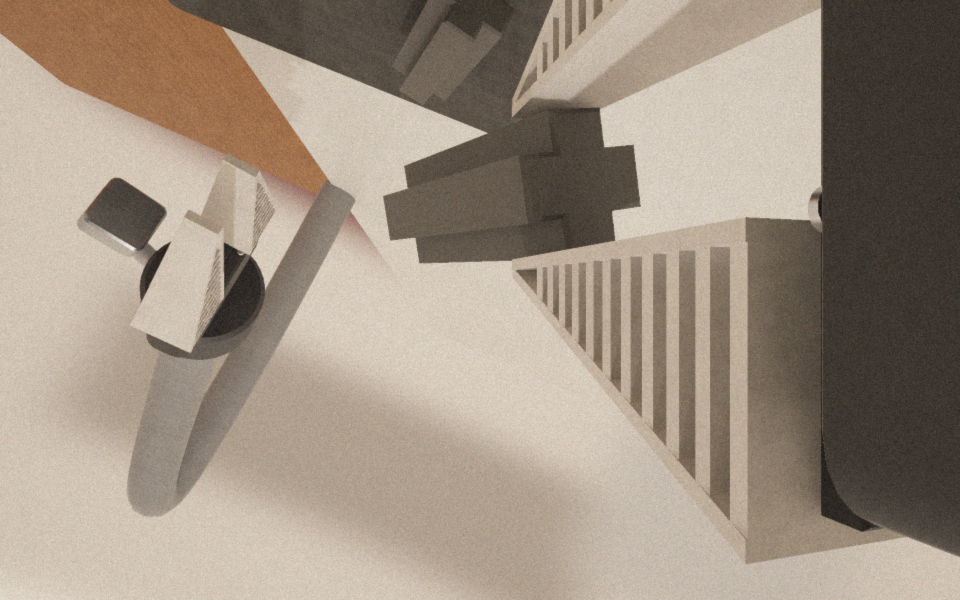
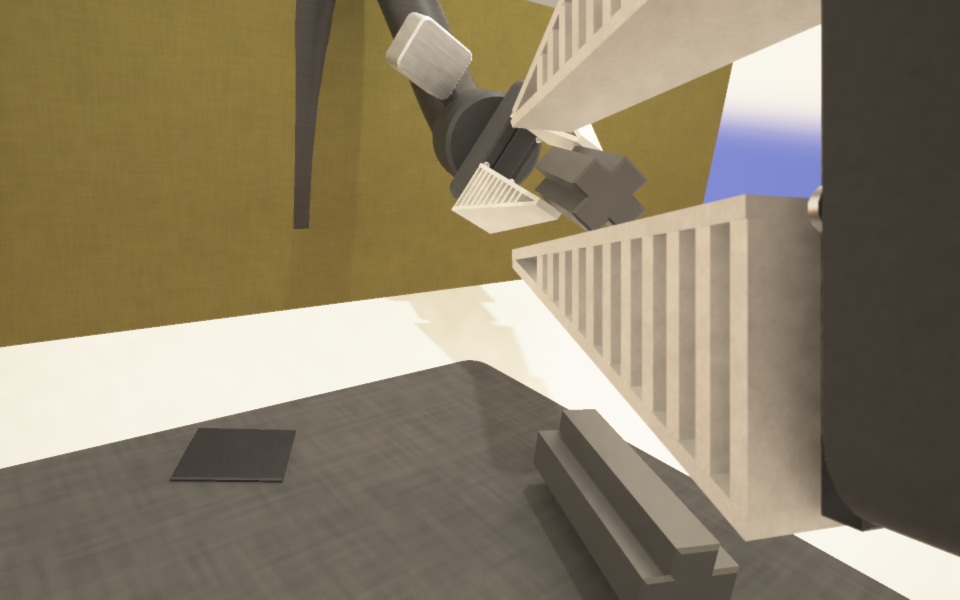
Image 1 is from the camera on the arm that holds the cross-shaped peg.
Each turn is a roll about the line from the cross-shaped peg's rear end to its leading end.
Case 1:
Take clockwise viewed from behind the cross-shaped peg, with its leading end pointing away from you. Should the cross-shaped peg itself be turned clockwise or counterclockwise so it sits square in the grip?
Clockwise

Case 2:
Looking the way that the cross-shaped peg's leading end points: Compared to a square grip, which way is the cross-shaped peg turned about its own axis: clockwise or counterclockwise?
Counterclockwise

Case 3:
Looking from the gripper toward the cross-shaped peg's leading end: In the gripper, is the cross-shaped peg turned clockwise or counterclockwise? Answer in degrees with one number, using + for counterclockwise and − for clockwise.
10
